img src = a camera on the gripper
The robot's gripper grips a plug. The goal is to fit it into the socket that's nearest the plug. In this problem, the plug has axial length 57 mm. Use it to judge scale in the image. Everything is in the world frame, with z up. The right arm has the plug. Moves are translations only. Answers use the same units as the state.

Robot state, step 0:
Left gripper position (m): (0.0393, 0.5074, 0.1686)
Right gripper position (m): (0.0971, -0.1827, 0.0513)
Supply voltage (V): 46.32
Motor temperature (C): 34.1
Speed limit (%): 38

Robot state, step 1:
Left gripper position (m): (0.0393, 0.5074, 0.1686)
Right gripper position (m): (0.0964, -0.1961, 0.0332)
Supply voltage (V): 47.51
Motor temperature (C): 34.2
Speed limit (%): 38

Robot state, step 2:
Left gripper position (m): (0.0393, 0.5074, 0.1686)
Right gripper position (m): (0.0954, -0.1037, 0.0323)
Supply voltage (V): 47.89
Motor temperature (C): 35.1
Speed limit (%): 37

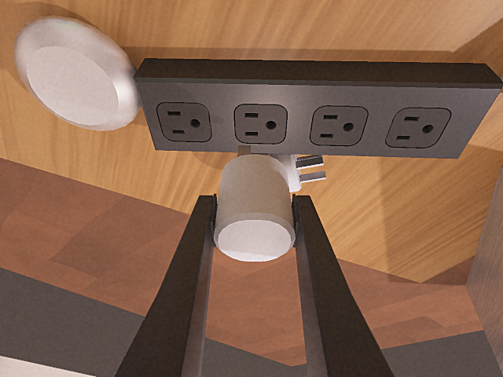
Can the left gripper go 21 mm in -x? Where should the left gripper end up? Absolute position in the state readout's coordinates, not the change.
(0.0183, 0.5074, 0.1686)
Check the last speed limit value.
37%
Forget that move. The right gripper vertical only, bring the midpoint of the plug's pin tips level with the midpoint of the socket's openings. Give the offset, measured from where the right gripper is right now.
(0.0000, 0.0000, -0.0222)
